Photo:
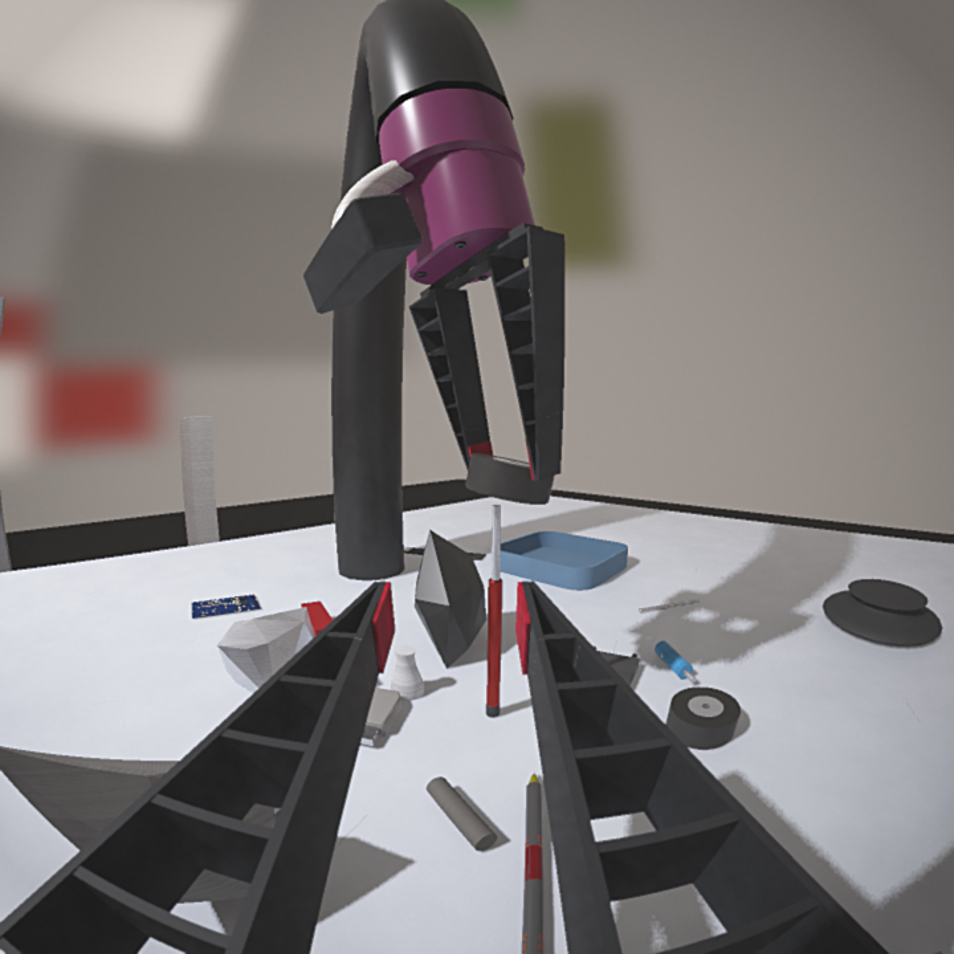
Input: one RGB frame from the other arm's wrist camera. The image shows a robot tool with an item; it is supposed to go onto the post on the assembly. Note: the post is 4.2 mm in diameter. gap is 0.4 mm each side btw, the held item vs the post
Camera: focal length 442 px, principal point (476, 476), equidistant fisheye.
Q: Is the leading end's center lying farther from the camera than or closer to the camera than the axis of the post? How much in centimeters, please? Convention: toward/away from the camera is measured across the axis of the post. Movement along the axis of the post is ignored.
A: Can't tell exactly from this view: somewhere between 0.60 cm closer and 1.00 cm farther. I'd look again from closer, or from another side.

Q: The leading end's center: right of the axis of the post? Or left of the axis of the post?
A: right

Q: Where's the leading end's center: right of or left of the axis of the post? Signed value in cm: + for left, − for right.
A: -0.48

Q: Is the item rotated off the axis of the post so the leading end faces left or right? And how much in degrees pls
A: 11° left
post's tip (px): (496, 505)
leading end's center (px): (506, 494)
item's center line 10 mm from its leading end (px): (511, 473)
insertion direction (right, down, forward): [0.00, 0.99, 0.11]
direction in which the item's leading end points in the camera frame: [-0.20, 0.97, 0.12]
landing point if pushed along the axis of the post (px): (506, 505)
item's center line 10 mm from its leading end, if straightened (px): (507, 473)
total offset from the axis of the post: 0.51 cm
